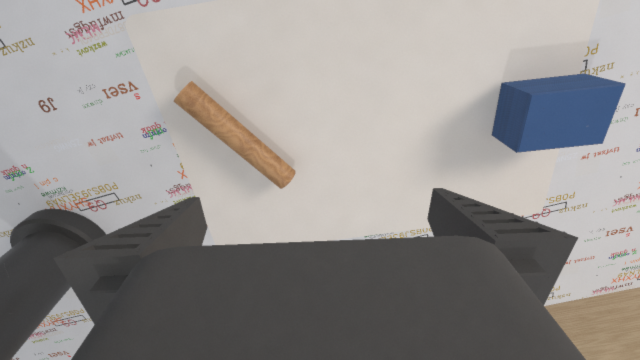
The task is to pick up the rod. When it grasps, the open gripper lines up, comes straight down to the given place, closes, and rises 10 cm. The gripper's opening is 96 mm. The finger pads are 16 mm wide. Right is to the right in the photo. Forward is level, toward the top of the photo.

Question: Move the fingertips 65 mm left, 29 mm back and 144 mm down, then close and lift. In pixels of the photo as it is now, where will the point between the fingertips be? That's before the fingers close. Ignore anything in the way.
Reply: [239, 142]

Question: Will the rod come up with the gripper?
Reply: No
